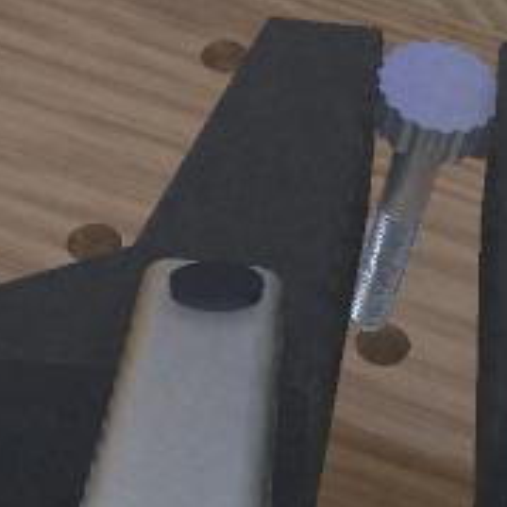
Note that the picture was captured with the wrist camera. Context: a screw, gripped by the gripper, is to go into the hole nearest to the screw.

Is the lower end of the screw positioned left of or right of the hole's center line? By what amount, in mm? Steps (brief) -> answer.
Tip at (367, 313), hole at (382, 344)
Gap along the axis ≈ 6.5 mm
Pushed straight in, it lands at (361, 359)
Its miss has a component of 18.8 px left
Scale that way ≈ 11.24 px/mm
Offset = 18.8 / 11.24 = 1.7 mm
Answer: 1.7 mm left

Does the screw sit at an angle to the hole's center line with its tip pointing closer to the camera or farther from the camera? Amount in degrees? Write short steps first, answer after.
Tip at (367, 313)
20 mm back along its center line: (416, 161)
If it were straight, that would be at (388, 151)
The difference has a component of 4.8 px closer to the camera
At about 9.11 px/mm, that's 4.8 / 9.11 = 0.5 mm
Its upper end leans asin(0.5 / 20) = 1° that way, so its tip points farther from the camera
Answer: 1° farther

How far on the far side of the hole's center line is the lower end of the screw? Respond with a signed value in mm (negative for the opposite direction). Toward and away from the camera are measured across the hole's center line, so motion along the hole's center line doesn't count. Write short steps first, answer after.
Tip at (367, 313), hole at (382, 344)
Gap along the axis ≈ 6.5 mm
Pushed straight in, it lands at (361, 359)
Its miss has a component of 18.0 px closer to the camera
Scale that way ≈ 8.88 px/mm
Offset = 18.0 / 8.88 = 2.0 mm
Answer: -2.0

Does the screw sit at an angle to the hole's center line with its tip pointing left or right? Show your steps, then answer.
Tip at (367, 313)
20 mm back along its center line: (416, 161)
If it were straight, that would be at (388, 151)
The difference has a component of 28.5 px right
At about 12.83 px/mm, that's 28.5 / 12.83 = 2.2 mm
Its upper end leans asin(2.2 / 20) = 6° that way, so its tip points left
Answer: left

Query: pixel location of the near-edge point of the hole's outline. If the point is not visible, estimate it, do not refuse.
(379, 366)

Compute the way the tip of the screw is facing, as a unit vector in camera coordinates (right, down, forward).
[-0.26, 0.66, 0.70]

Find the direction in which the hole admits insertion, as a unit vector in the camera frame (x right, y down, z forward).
[-0.15, 0.70, 0.70]
